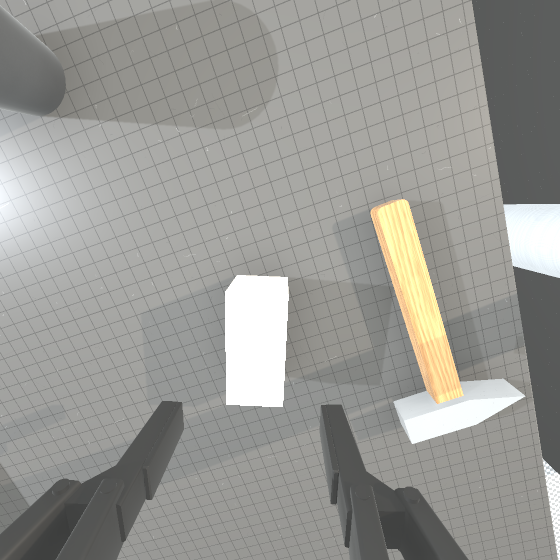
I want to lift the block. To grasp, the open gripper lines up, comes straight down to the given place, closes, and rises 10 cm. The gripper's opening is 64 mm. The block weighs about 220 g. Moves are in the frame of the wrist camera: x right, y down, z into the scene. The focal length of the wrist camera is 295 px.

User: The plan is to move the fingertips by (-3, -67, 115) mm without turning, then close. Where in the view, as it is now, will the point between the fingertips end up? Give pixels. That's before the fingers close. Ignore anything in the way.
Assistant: (261, 276)

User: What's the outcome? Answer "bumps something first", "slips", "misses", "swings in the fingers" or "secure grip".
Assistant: secure grip

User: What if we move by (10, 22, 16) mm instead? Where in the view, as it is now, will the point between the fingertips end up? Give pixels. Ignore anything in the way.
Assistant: (272, 444)

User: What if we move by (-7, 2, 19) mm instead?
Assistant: (242, 405)

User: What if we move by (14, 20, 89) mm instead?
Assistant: (280, 389)

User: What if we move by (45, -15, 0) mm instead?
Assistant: (347, 384)

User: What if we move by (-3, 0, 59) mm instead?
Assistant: (255, 376)

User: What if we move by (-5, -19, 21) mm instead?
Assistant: (245, 362)

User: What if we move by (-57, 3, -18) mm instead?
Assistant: (107, 445)

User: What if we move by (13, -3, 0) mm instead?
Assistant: (279, 409)
